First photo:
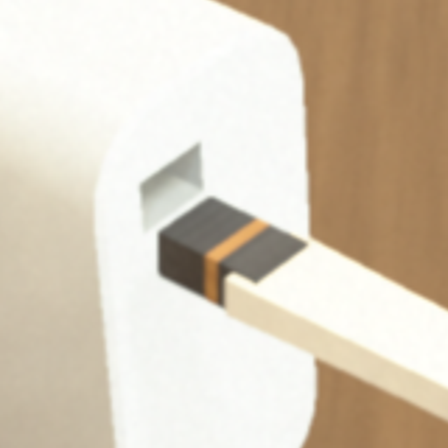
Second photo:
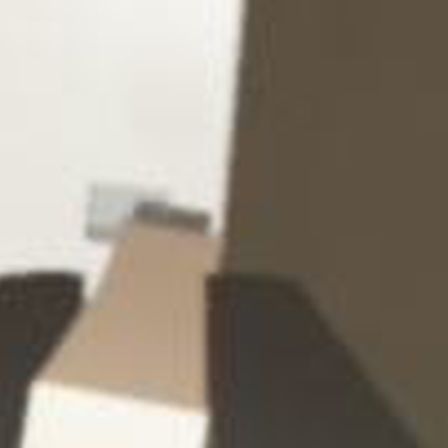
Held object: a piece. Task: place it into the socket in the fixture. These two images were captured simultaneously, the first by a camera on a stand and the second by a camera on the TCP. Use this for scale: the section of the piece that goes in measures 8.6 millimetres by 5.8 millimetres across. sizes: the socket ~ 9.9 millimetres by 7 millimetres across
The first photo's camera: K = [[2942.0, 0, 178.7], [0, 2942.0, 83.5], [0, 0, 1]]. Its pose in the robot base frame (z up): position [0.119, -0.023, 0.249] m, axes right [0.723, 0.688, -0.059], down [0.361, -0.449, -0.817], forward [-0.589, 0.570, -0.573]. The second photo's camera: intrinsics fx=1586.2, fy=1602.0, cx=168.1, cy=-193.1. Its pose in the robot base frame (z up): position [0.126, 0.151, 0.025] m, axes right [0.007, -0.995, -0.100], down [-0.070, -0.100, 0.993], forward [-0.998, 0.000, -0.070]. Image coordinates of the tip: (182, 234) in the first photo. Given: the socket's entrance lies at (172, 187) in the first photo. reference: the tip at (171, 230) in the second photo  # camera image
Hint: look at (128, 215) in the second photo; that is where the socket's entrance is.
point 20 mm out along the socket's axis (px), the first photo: (314, 259)
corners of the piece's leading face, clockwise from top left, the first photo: (157, 230), (208, 195), (207, 237), (157, 273)
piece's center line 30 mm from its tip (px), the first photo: (413, 349)
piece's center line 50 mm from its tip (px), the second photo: (143, 331)
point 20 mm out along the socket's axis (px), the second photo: (120, 250)
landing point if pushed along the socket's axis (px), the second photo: (172, 220)
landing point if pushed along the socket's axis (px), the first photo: (138, 211)

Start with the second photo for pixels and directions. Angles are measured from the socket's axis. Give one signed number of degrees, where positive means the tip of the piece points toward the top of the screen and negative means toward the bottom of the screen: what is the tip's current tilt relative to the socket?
-1.5

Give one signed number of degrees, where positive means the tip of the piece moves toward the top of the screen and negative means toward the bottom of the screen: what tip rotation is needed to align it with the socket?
1.5

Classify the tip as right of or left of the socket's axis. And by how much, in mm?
right, 5.2 mm

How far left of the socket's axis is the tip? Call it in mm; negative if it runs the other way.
-5.2

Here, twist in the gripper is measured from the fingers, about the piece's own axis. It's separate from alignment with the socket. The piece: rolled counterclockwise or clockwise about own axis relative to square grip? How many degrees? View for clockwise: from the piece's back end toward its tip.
clockwise, 8.5°

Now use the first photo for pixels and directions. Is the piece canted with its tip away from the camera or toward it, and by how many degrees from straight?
Tip toward the camera, 2.4°

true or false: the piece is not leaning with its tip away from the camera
true
